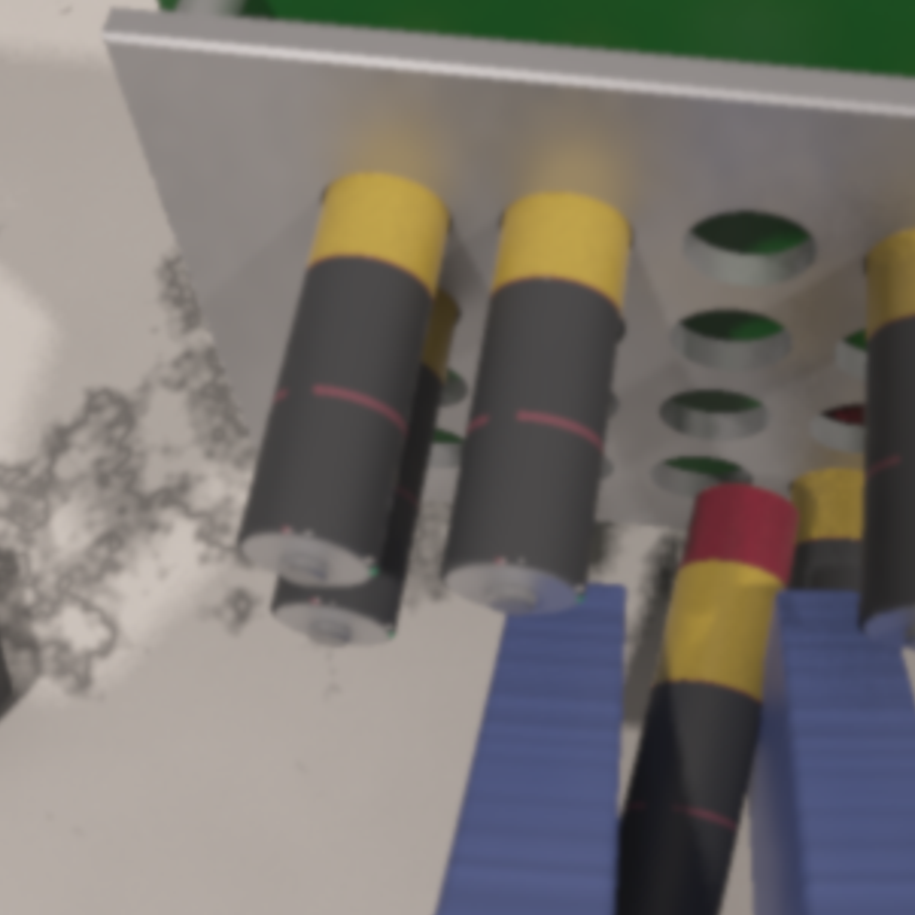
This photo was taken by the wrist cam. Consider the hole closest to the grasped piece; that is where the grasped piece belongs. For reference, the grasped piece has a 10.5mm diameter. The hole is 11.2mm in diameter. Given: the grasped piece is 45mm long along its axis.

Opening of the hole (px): (715, 415)
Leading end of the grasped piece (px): (746, 507)
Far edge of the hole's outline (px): (713, 440)
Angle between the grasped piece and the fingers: 30°
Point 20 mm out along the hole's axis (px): (697, 605)
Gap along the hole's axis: 8.4 mm
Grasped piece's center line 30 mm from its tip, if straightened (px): (719, 807)
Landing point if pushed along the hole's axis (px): (752, 430)
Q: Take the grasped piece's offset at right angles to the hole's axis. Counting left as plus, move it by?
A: 3.8 mm
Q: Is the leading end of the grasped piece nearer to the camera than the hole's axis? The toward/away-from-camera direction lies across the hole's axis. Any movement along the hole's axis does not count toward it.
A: No
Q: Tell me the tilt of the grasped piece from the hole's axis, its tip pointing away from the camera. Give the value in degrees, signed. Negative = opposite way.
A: 4
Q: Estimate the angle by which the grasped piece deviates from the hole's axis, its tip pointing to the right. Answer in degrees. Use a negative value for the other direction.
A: 6
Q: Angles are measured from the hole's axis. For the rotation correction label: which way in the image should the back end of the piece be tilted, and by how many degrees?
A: Right, 6°
